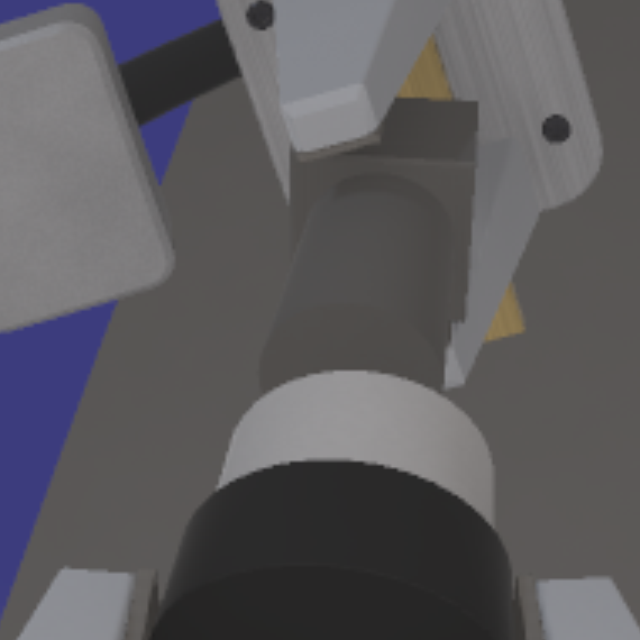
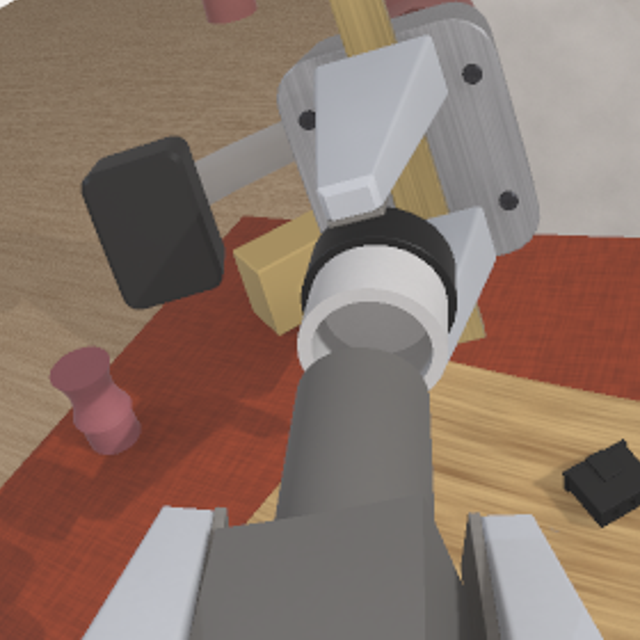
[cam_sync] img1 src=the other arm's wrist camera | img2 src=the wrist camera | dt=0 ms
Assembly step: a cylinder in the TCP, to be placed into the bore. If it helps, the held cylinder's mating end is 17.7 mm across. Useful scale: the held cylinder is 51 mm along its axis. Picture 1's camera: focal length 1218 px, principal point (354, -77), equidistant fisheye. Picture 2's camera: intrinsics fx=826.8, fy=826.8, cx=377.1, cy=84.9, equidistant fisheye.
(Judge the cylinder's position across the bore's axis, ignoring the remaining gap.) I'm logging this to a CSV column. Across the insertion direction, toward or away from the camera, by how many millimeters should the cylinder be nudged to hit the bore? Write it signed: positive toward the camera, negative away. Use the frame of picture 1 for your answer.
0.9

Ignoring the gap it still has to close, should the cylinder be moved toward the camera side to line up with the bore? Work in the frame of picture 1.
Yes

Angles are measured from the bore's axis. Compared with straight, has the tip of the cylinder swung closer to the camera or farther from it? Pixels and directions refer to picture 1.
closer

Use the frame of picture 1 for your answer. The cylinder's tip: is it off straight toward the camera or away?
Toward, by 2.5°.

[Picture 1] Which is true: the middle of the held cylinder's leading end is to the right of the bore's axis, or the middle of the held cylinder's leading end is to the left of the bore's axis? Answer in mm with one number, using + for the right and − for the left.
-2.1

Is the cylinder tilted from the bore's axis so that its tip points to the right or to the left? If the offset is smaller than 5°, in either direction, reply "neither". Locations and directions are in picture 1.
neither
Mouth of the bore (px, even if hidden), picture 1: (359, 475)
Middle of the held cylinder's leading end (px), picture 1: (350, 381)
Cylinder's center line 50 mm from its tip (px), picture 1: (393, 173)
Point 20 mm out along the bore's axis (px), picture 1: (378, 345)
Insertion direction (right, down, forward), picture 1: [-0.09, 0.25, -0.96]
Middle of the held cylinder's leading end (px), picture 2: (362, 400)
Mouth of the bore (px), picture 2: (372, 351)
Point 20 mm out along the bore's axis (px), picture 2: (359, 440)
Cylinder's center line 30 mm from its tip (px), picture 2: (351, 574)
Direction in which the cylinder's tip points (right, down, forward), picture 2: [0.03, -0.30, 0.95]
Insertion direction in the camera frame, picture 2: [0.07, -0.30, 0.95]
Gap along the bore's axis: 14.5 mm
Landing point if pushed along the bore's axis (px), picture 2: (371, 339)
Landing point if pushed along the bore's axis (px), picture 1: (333, 478)
